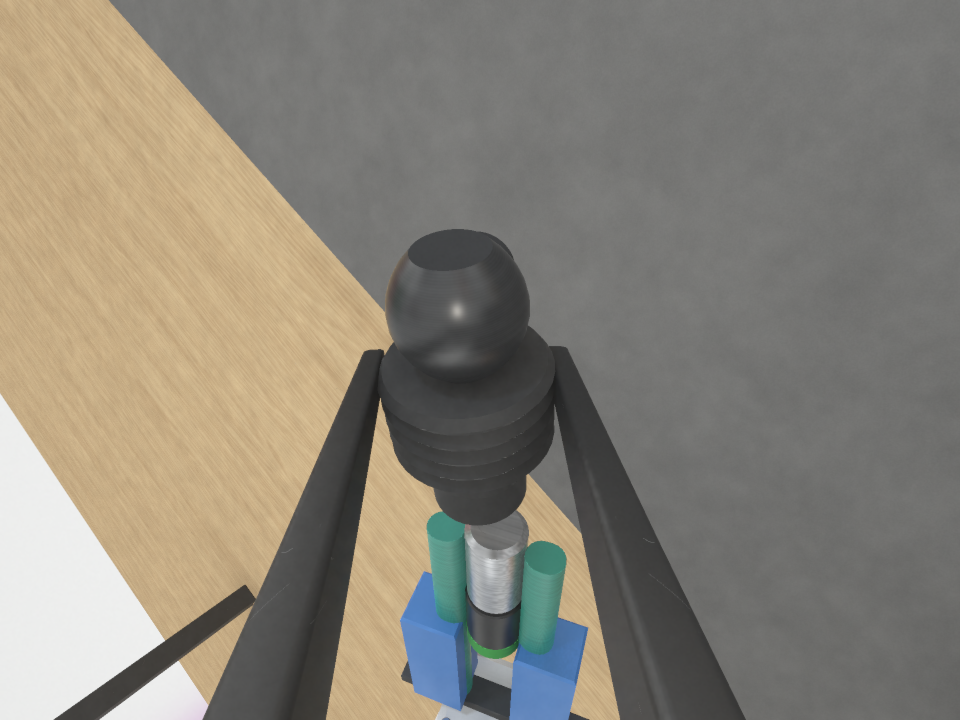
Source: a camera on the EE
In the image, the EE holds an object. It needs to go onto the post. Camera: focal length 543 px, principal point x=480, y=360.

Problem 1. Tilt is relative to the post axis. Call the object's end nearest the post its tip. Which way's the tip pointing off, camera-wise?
Away from the camera.

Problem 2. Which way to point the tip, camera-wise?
Toward the camera.

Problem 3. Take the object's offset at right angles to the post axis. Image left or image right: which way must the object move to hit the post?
Image right

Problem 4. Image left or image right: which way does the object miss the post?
Image left

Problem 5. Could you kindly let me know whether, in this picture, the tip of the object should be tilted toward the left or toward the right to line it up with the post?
The tip should be tilted toward the left.

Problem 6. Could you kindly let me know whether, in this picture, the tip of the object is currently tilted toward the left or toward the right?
The tip is tilted toward the right.

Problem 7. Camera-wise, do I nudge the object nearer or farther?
farther

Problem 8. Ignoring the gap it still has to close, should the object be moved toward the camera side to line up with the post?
No
